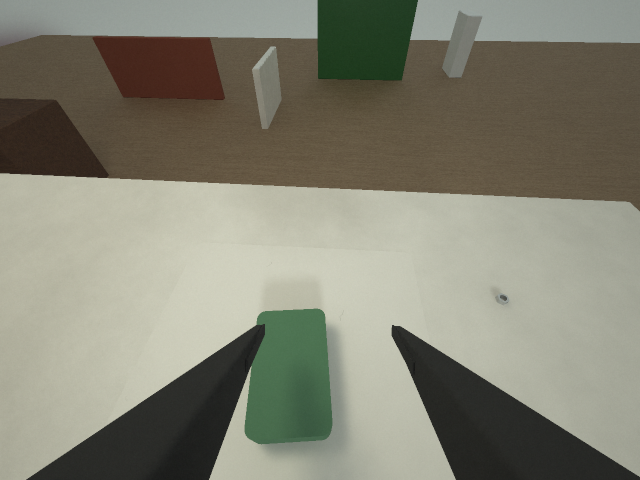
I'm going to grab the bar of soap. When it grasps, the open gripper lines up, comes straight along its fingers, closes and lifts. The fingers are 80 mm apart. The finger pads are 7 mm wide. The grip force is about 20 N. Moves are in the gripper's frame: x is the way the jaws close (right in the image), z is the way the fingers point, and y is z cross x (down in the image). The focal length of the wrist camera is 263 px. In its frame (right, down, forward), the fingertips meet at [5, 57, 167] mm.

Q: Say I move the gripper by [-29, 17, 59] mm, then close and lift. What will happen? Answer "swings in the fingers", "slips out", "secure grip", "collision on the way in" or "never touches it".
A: secure grip

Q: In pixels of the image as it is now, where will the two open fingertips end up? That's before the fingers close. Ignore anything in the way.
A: [246, 314] and [338, 315]

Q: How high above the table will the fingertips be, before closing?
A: 22 mm
